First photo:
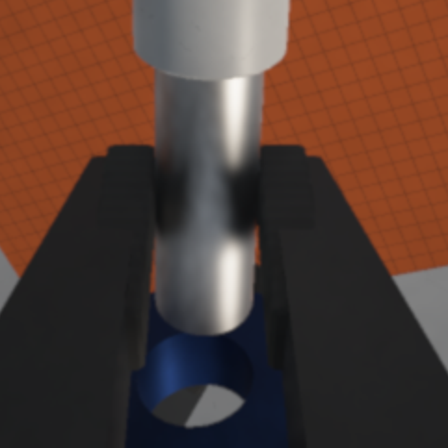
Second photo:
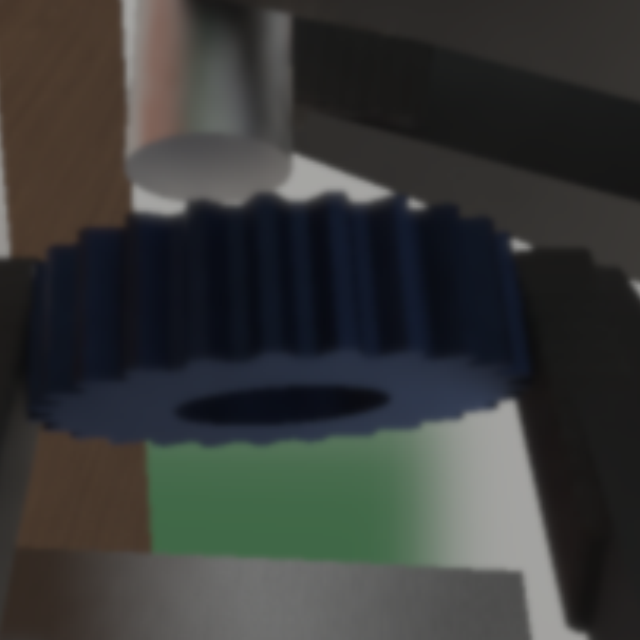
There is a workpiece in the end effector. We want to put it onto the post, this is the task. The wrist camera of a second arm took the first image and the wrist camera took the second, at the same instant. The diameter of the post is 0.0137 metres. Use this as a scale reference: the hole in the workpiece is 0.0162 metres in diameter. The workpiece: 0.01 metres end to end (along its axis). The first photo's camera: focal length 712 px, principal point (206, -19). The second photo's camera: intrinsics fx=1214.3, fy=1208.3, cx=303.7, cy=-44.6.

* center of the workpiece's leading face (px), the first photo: (195, 375)
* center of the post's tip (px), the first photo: (203, 296)
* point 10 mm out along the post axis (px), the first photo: (202, 350)
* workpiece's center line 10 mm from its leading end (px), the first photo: (199, 430)
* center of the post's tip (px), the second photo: (209, 170)
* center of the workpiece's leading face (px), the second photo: (275, 270)
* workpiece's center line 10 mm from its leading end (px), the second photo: (282, 404)
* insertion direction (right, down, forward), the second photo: [-0.02, -0.82, 0.57]
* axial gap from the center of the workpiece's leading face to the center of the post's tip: 8.8 mm
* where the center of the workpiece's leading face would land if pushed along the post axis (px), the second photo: (274, 167)
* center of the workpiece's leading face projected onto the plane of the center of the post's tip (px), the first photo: (196, 325)
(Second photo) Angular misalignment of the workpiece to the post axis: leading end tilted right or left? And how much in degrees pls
left, 2.5°
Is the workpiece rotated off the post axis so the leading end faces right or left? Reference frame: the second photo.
left
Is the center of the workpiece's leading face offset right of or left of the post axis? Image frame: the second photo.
right
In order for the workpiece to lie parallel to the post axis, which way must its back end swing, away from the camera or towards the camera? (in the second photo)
towards
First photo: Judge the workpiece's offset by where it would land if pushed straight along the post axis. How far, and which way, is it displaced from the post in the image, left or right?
1.0 mm left
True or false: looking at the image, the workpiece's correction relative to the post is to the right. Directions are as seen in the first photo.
True
